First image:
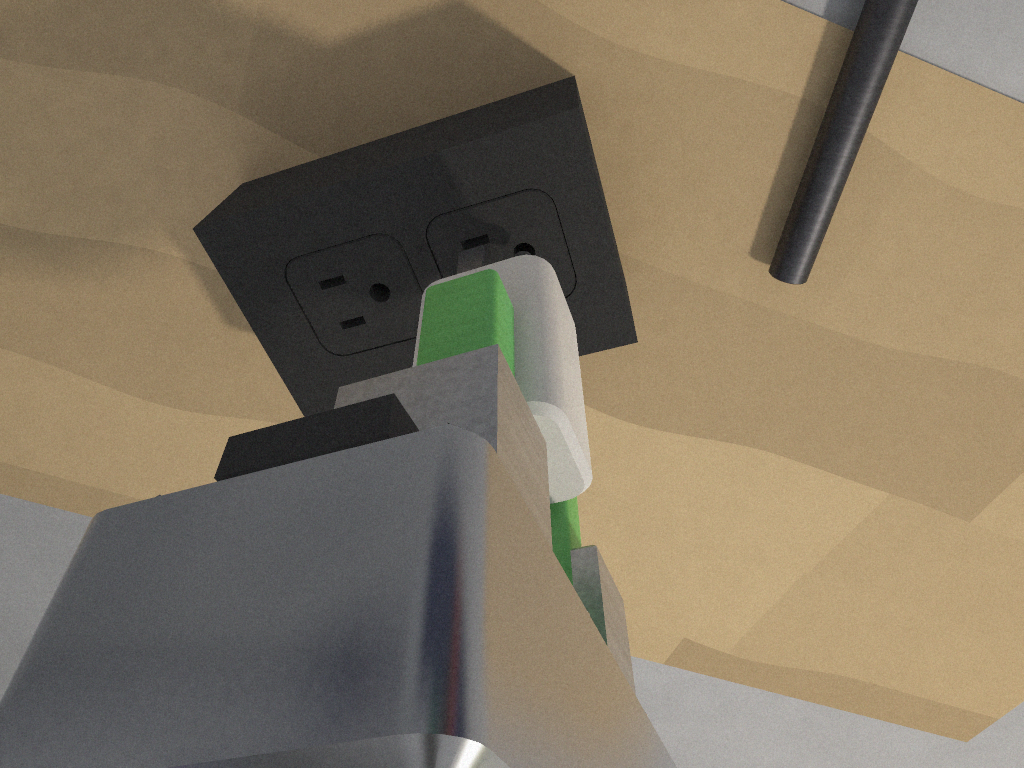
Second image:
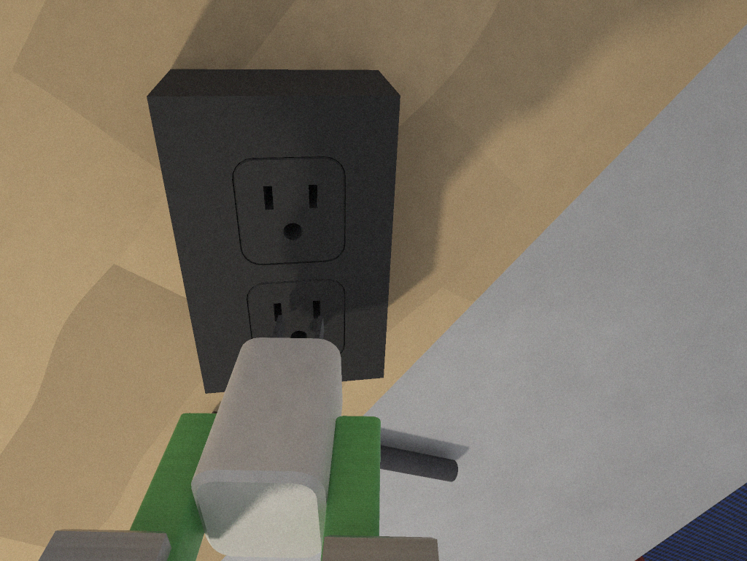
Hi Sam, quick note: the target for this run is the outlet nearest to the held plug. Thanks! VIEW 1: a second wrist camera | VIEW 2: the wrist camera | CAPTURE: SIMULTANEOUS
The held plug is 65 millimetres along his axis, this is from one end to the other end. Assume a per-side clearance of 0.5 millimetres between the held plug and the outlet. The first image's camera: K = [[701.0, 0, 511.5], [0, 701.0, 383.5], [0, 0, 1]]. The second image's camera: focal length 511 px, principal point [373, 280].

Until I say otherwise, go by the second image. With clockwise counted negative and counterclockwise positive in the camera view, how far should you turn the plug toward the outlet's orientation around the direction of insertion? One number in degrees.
-1.7°
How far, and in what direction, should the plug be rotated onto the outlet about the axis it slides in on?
1.7 degrees clockwise
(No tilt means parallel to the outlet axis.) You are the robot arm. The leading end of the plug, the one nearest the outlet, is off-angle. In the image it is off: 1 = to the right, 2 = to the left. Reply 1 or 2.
1
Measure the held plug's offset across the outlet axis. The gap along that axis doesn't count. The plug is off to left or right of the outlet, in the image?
Right
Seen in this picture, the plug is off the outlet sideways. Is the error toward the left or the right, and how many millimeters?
Toward the right, 1.2 mm
